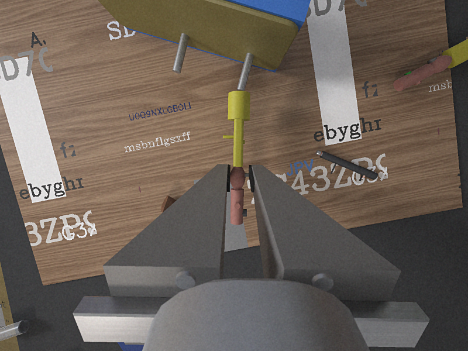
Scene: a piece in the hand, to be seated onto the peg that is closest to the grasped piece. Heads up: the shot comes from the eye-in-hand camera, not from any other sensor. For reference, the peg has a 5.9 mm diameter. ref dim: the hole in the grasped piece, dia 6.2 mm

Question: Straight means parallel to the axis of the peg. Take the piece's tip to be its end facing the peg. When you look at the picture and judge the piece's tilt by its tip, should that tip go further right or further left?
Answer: The tip should go further right.
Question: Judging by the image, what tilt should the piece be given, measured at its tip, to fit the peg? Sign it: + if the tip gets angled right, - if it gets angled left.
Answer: 15°
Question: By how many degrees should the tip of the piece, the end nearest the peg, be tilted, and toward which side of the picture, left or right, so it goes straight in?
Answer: 15° to the right
